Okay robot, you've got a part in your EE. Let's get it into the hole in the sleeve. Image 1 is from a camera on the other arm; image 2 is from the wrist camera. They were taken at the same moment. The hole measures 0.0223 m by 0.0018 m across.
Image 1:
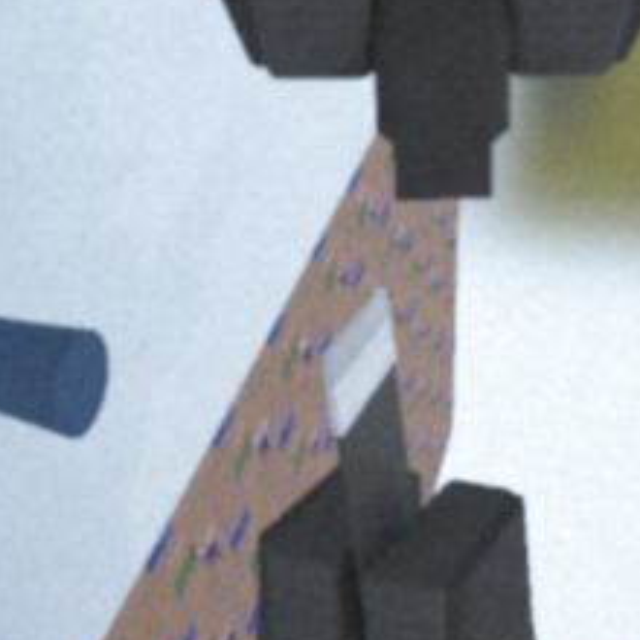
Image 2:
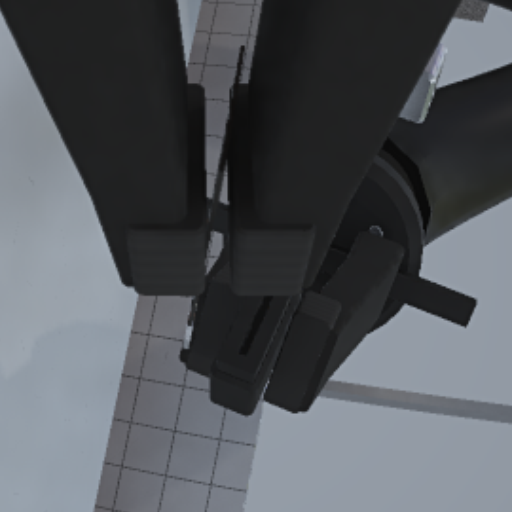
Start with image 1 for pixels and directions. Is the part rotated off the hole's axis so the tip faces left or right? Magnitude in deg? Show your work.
Tip at [356, 319]
30 mm back along its center line: [387, 531]
If it were straight, that would be at [363, 532]
The difference has a component of 24.4 px right
At about 7.88 px/mm, that's 24.4 / 7.88 = 3.1 mm
Its back end leans asin(3.1 / 30) = 6° that way, so its tip points left
Answer: Left, 6°
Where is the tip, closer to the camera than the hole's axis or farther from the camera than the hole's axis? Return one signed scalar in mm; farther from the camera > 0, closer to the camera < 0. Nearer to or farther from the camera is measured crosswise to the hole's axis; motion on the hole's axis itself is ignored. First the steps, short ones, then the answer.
Image 1: tip at [356, 319], hole at [440, 161]
Image 2: tip at [195, 296], hole at [261, 311]
Let g be the gap along the axis, d the offset away from image 1's camera, and s the offset to the right in image 1
s ≈ -9.5 mm
In image 1 it looks 18.6 mm out along the axis: 0.97 g - 0.23 d - 0.01 s = 18.6
In image 2 it looks 0.8 mm out along the axis: 0.47 g - 0.85 d - 0.22 s = 0.8
Solving: g = 22.4 mm, d = 13.9 mm
Answer: 13.9
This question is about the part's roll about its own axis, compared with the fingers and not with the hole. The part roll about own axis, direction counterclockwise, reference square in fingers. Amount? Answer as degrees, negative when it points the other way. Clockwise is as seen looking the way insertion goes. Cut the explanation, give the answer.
-9
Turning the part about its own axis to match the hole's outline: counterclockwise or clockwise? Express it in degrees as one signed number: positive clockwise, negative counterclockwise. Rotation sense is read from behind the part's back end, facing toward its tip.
15
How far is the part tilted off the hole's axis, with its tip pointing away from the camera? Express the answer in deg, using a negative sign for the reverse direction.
0
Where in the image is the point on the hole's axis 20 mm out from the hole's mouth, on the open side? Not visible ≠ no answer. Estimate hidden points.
[442, 345]
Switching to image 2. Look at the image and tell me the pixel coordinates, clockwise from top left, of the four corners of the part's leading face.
[201, 246], [206, 247], [188, 349], [182, 348]
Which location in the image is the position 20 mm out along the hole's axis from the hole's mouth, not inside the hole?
[269, 264]
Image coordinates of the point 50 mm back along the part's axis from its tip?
[230, 119]
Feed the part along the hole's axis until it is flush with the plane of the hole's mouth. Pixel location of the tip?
[195, 345]
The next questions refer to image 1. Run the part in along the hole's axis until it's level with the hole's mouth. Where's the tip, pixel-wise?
[350, 136]
